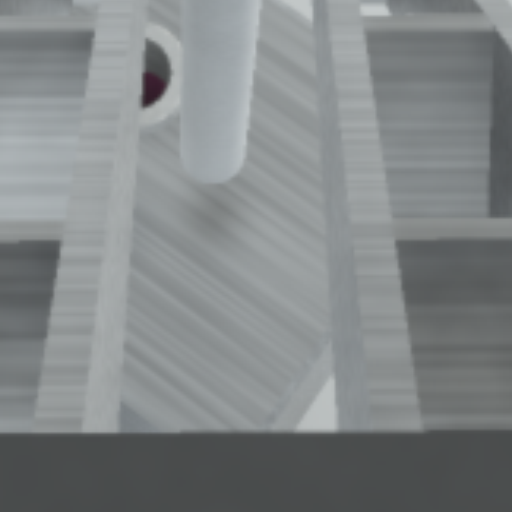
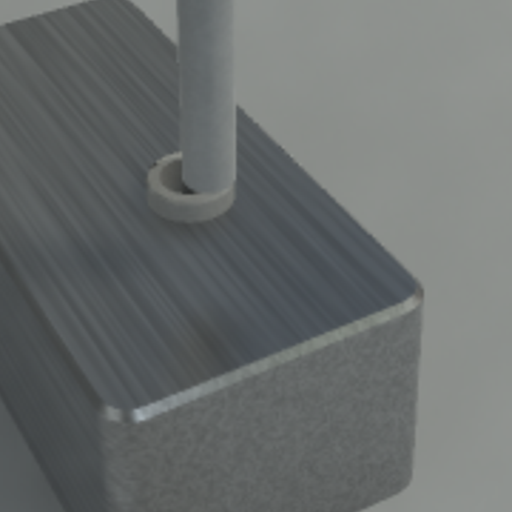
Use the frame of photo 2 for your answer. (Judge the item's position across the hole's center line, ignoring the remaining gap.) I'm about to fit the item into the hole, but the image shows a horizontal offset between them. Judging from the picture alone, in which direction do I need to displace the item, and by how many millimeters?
Left, 2.6 mm.

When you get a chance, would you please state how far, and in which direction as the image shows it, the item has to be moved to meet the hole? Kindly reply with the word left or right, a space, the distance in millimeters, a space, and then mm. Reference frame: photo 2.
left 2.6 mm

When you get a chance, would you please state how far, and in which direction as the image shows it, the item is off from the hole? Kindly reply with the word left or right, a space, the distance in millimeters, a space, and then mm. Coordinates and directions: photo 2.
right 2.6 mm

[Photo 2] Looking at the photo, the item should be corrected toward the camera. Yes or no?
No

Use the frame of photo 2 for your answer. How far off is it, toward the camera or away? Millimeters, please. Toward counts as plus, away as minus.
+14.9 mm

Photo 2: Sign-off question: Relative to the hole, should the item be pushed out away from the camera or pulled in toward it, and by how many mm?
Out away from the camera, 14.9 mm
